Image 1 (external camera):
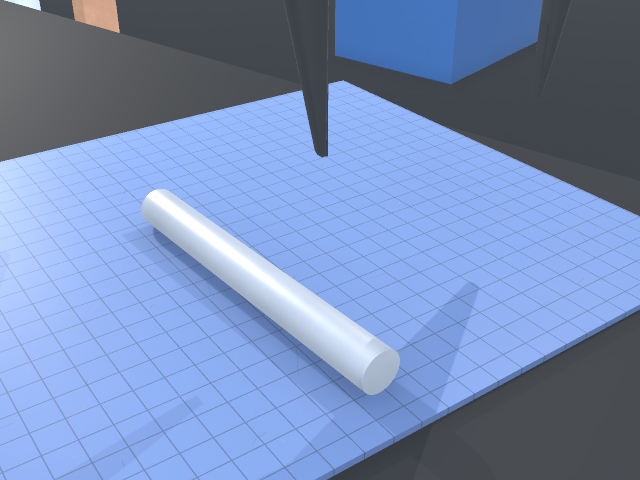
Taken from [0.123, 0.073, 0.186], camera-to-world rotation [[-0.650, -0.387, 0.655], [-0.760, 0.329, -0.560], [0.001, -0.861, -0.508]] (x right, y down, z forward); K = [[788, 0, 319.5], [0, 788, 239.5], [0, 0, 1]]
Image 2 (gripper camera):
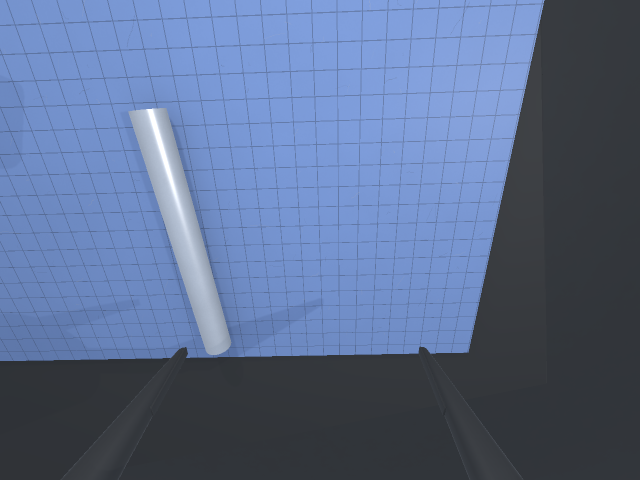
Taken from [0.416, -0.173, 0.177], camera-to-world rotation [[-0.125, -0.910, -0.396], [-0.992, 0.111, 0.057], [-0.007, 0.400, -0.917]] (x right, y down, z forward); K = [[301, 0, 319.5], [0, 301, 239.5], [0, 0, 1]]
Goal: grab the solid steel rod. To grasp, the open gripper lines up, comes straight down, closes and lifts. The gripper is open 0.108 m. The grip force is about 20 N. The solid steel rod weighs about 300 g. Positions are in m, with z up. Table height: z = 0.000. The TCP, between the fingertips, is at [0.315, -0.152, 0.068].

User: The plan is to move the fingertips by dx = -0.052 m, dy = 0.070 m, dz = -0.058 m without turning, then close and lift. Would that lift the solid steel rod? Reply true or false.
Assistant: false

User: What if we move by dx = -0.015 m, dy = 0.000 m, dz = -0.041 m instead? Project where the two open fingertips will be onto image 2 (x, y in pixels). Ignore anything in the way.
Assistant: [221, 319] and [399, 319]

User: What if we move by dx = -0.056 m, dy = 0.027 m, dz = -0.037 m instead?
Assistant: [196, 377] and [360, 377]

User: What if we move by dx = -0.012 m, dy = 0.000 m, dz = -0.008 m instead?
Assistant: [201, 356] and [413, 356]

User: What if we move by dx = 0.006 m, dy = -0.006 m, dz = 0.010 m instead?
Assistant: [186, 355] and [440, 355]

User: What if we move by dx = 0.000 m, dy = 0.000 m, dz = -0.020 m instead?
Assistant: [203, 321] and [408, 321]

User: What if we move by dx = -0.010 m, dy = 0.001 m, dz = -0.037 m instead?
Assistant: [216, 317] and [399, 317]
